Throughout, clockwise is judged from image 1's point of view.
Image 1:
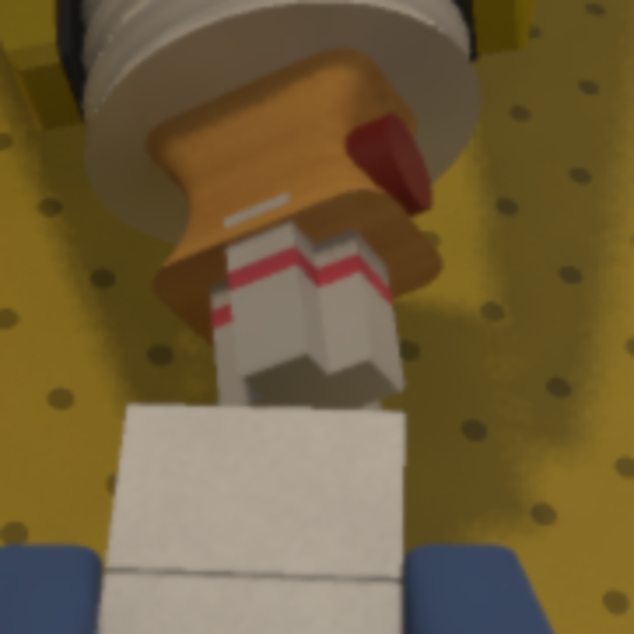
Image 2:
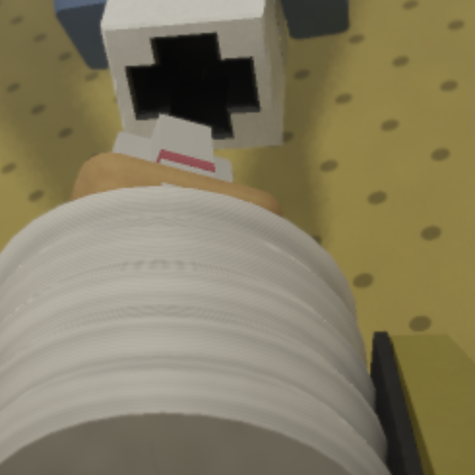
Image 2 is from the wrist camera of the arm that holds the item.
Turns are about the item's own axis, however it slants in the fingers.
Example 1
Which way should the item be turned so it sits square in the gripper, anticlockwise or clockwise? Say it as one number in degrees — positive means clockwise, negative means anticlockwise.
20
